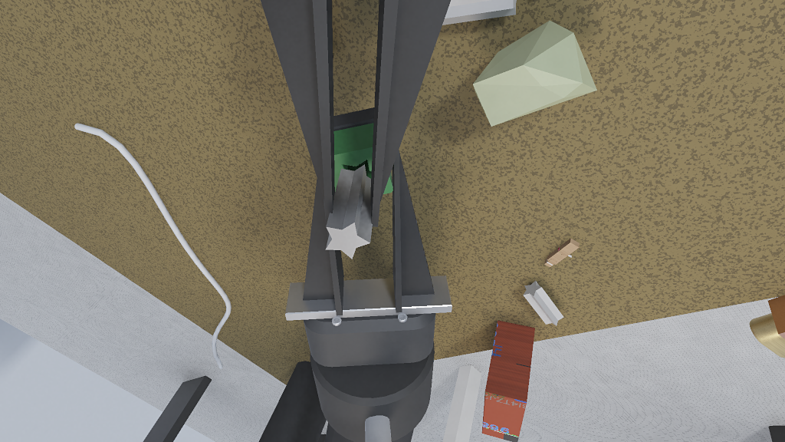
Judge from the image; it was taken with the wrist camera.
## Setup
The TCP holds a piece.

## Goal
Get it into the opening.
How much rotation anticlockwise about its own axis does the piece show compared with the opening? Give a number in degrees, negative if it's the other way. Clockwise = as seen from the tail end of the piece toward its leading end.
+1
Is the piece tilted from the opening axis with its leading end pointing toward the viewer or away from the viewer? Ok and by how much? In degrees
Away, 10°
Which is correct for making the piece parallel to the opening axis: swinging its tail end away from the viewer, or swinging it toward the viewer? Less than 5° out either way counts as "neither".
Away
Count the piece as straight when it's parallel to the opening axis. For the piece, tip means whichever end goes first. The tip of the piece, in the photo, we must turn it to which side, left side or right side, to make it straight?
left
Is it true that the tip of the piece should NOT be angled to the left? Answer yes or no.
no
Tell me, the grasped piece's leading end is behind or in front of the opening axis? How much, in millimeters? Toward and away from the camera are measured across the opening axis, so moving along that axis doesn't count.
In front, 4 mm
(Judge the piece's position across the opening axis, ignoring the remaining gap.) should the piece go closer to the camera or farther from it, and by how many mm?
farther from the camera, 4 mm
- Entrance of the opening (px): x=359, y=175
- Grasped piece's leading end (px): x=357, y=180
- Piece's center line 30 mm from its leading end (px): x=347, y=231
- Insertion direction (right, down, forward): [-0.07, -0.71, 0.70]
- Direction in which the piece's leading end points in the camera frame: [0.03, -0.58, 0.81]
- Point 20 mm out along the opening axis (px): x=360, y=213
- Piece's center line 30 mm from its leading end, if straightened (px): x=358, y=243
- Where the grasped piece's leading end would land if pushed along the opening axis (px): x=356, y=167
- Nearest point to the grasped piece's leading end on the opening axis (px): x=359, y=189
